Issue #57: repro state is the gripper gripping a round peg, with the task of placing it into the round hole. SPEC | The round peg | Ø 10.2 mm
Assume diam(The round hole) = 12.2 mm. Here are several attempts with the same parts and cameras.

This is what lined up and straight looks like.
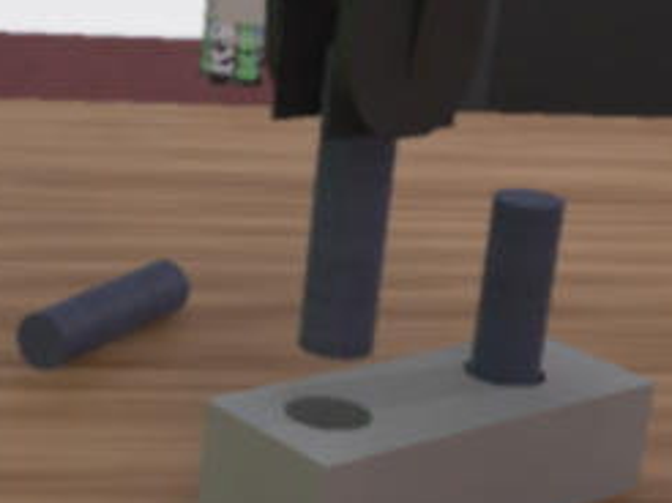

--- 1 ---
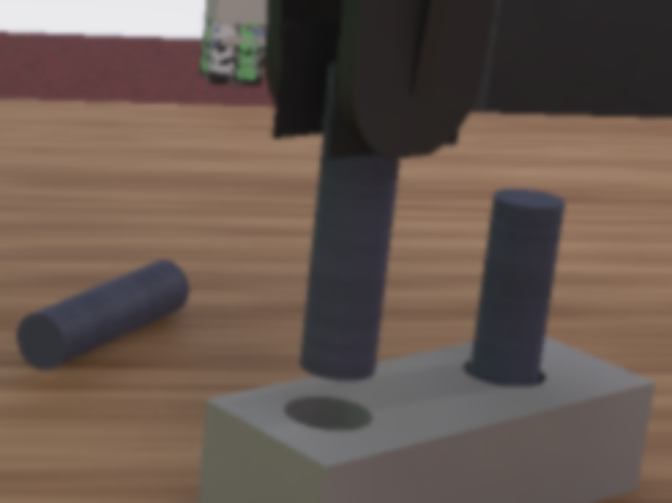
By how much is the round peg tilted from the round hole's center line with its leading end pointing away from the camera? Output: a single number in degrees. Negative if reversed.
0
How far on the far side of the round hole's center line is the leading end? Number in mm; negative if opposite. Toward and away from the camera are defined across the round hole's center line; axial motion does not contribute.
-3.9
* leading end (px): (337, 367)
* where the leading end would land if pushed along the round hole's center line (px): (331, 424)
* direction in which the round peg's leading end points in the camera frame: [-0.06, 0.94, 0.33]
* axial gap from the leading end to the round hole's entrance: 8.3 mm

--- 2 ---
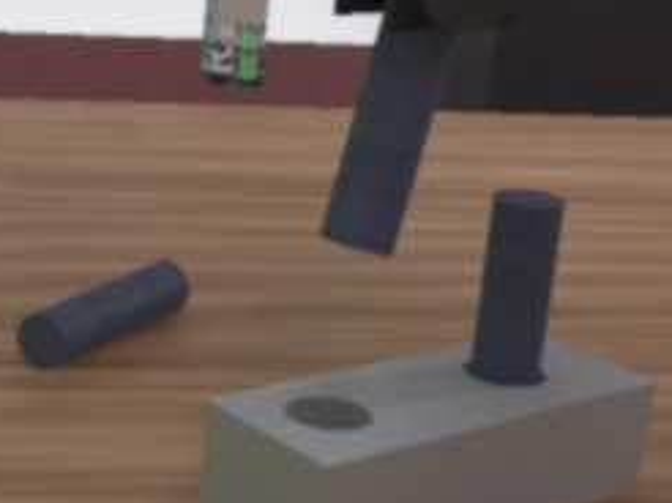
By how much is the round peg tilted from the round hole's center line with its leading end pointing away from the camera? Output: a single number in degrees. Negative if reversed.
-11
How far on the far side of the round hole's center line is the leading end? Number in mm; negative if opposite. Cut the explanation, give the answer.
1.1
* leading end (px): (355, 246)
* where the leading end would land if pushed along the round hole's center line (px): (337, 411)
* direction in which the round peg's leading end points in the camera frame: [-0.26, 0.95, 0.15]
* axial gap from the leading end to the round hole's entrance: 23.8 mm

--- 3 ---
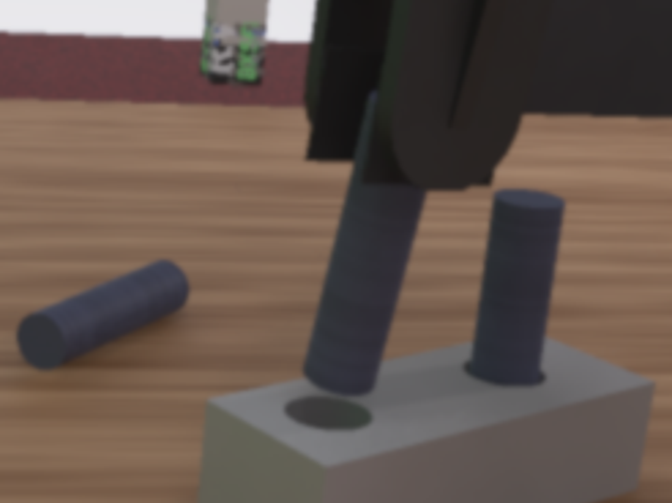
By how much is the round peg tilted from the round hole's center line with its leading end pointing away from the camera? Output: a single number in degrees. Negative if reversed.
7
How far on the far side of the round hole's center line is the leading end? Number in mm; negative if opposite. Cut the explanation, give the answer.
2.1
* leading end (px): (338, 376)
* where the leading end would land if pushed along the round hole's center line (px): (335, 408)
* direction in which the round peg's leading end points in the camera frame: [-0.16, 0.88, 0.45]
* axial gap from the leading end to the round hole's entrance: 4.6 mm

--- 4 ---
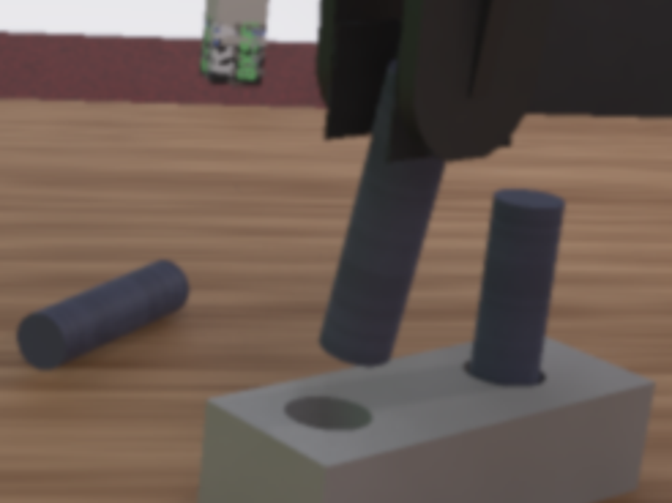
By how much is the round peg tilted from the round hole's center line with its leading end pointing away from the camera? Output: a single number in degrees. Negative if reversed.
8
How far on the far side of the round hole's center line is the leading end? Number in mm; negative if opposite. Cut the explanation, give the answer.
2.9
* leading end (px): (355, 347)
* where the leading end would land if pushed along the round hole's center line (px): (348, 407)
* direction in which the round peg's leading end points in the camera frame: [-0.17, 0.87, 0.47]
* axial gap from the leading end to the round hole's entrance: 8.9 mm
